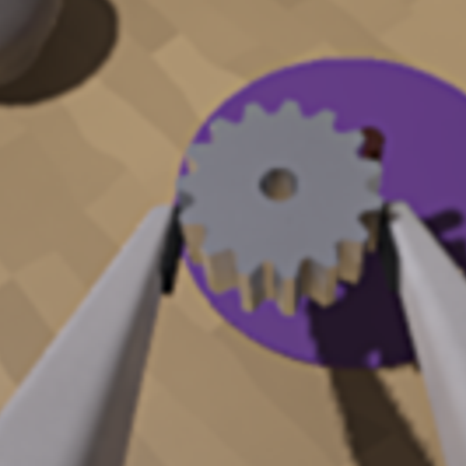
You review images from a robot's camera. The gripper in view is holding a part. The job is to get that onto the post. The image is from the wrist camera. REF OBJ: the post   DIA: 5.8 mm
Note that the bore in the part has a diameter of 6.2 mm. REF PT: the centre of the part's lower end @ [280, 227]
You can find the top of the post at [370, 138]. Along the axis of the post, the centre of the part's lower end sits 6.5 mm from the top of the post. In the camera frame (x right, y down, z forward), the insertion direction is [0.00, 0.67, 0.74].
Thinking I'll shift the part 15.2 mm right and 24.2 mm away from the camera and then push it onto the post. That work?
Yes. It's already straight, so go ahead.
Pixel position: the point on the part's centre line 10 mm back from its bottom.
[279, 198]
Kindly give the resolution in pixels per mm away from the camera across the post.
4.2
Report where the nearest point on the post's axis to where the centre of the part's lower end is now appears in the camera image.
[372, 118]
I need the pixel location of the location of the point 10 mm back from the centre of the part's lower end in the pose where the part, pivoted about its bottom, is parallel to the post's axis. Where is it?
[280, 198]
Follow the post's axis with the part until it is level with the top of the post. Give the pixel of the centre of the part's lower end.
[281, 244]
